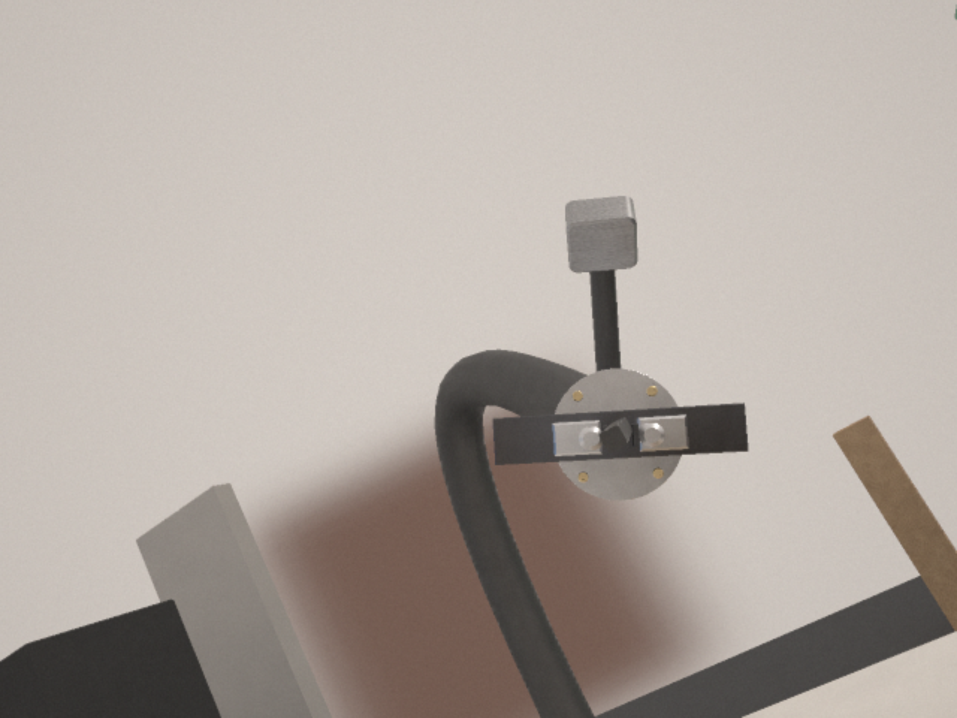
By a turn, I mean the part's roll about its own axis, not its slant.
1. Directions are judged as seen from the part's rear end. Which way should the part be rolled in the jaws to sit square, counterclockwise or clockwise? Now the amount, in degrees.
Counterclockwise, 25°
